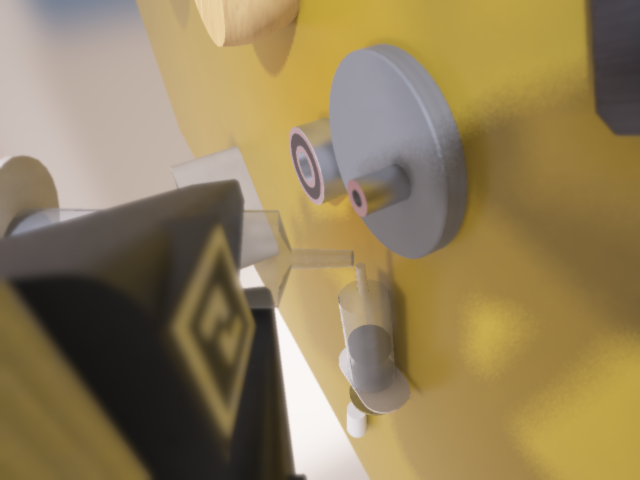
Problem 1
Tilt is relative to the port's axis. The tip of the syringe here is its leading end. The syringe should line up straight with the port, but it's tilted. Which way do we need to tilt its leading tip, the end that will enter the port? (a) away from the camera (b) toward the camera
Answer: a
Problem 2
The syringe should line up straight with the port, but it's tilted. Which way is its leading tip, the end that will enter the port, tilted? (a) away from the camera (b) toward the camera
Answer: b
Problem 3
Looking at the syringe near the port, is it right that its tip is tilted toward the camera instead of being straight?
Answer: Yes
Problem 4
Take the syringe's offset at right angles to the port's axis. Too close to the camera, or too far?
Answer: Too close.
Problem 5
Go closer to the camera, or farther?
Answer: Farther.
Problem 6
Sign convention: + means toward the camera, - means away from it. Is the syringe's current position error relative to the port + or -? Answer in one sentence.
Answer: The error is +.
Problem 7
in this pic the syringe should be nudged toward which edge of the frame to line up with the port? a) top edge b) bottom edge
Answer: a
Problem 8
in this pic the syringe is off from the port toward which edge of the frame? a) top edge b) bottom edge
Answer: b
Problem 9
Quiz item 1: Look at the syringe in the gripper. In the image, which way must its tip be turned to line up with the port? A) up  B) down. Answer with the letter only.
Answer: A
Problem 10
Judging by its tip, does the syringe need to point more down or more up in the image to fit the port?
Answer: up
